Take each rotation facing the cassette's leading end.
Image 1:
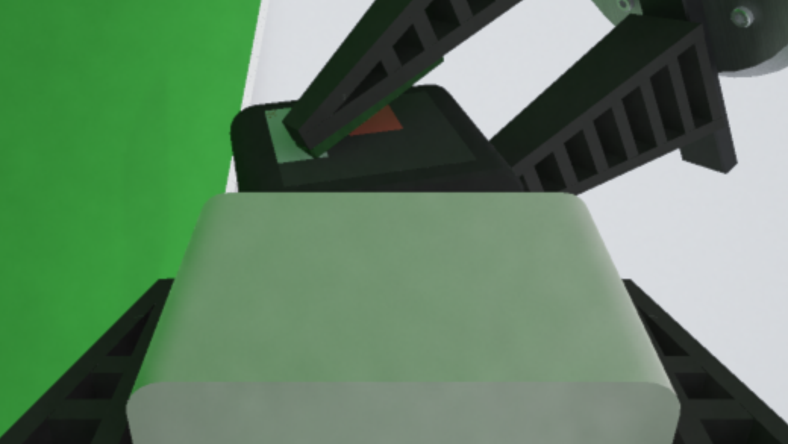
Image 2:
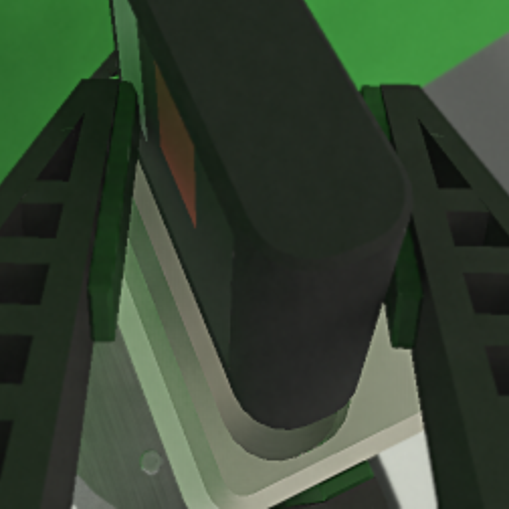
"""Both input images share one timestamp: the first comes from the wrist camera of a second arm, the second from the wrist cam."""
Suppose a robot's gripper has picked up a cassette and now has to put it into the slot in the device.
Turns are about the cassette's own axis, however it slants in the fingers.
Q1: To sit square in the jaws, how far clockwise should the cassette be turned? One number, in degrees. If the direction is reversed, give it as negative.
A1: -23
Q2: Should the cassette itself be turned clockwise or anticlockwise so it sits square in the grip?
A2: anticlockwise
